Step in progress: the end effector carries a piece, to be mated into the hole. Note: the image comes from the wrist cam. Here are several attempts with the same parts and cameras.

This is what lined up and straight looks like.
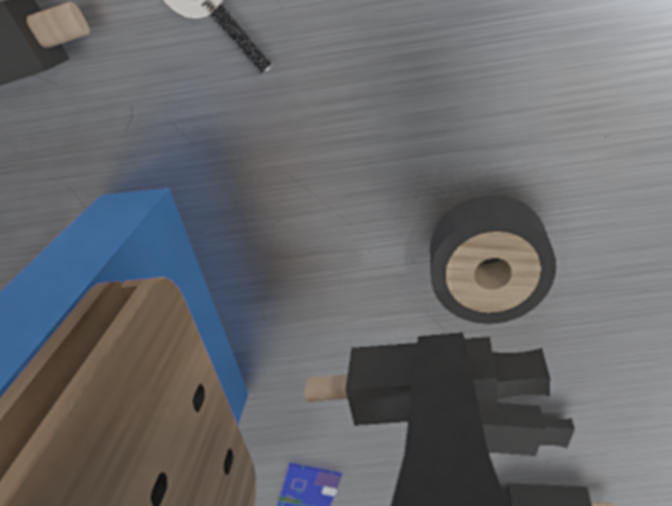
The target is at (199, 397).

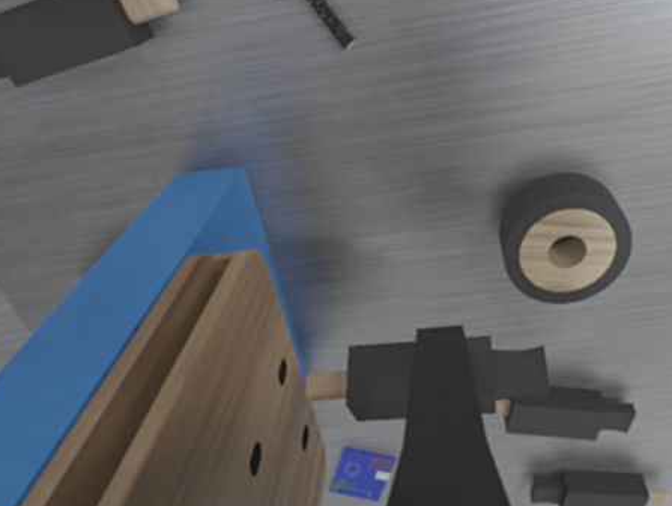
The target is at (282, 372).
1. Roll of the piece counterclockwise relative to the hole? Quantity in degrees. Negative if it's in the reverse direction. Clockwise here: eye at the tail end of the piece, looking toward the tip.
24

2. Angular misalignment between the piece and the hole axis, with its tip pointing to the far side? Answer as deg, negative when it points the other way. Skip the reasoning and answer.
2

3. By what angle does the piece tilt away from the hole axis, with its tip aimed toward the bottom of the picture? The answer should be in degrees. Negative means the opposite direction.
0
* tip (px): (308, 387)

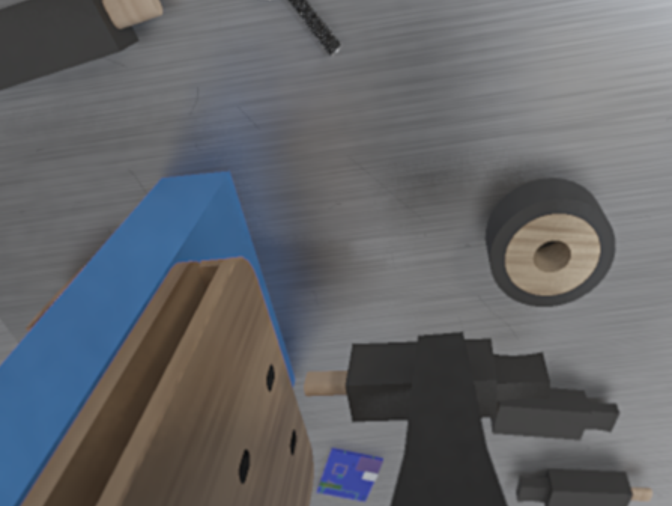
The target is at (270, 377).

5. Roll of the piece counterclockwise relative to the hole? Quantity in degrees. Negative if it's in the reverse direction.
-1

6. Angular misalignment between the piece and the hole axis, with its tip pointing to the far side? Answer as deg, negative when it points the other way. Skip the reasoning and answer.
-1

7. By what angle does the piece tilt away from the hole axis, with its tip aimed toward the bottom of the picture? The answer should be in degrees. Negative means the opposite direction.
-2
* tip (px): (306, 384)

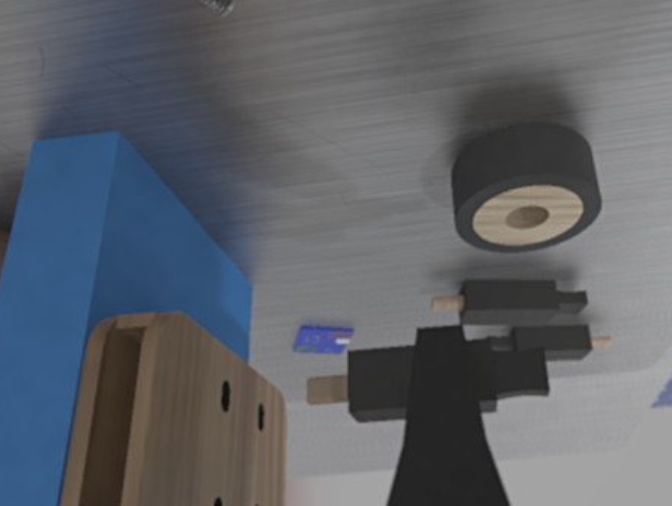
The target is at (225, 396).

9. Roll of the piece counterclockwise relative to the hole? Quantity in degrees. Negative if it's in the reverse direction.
-1

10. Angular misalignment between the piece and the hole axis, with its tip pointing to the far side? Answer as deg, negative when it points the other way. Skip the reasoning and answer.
1

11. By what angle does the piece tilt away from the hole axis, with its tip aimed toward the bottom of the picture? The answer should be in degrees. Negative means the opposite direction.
0
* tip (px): (308, 391)

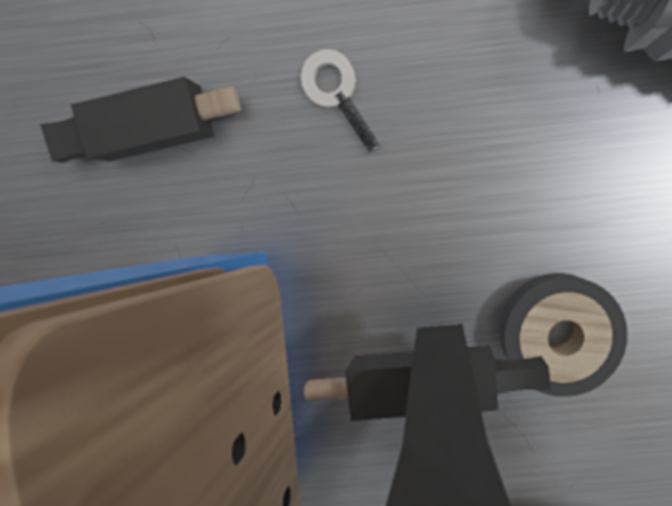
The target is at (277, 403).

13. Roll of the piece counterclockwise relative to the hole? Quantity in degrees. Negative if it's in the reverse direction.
0

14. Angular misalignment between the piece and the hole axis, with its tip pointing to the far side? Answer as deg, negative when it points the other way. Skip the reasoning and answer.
2

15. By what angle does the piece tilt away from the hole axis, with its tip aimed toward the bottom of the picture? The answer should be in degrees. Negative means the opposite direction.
2
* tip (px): (307, 390)

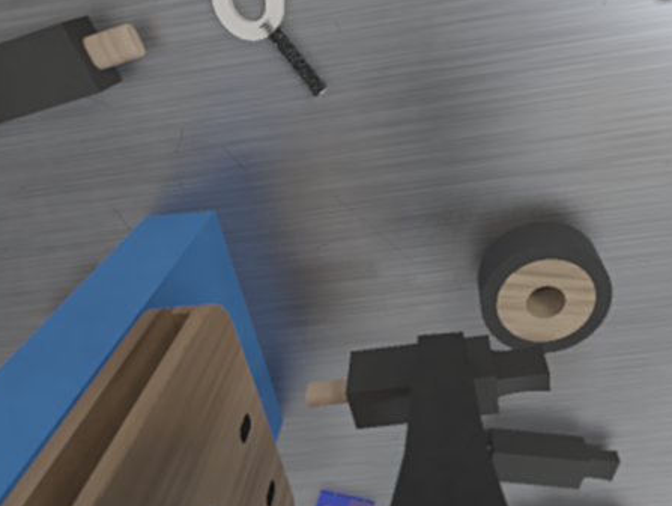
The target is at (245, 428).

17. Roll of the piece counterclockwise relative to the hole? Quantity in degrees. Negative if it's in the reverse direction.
2

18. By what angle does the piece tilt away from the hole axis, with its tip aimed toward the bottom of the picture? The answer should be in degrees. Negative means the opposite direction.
3
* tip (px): (309, 394)

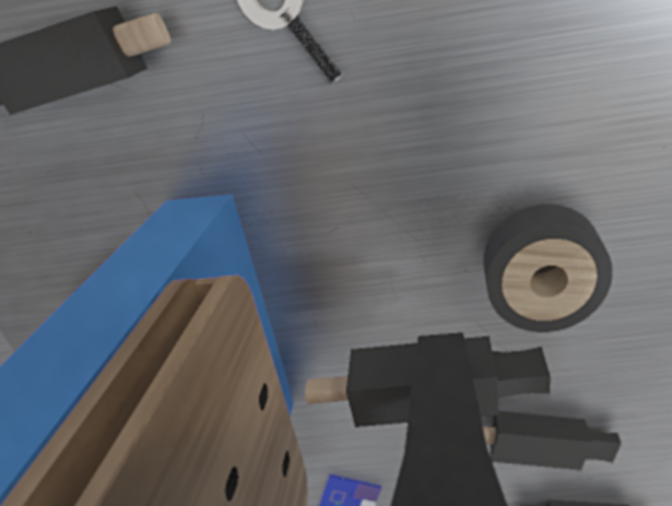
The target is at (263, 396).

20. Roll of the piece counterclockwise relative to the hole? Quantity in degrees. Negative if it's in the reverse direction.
3

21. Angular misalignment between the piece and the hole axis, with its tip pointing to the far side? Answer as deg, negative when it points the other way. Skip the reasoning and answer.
-1

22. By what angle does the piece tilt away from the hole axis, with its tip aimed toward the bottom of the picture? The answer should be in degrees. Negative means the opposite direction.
2
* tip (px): (307, 391)

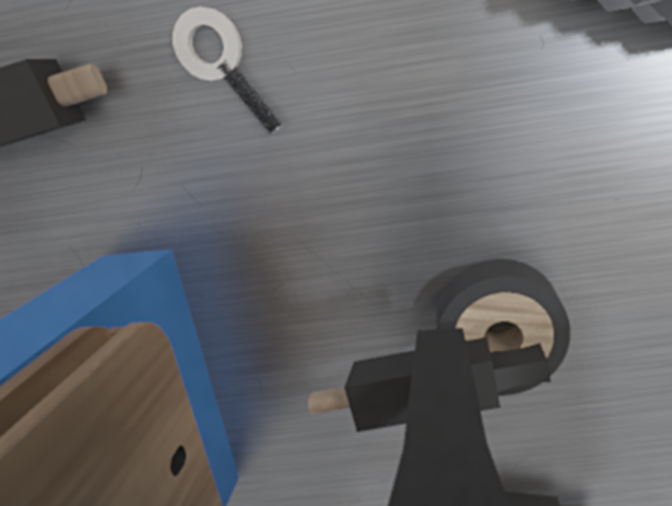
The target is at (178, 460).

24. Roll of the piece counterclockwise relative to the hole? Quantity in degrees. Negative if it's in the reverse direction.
-6

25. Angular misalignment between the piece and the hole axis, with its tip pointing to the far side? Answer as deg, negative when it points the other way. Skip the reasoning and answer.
4

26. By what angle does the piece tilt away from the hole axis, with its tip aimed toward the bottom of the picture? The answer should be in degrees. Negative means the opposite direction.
5
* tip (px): (311, 403)
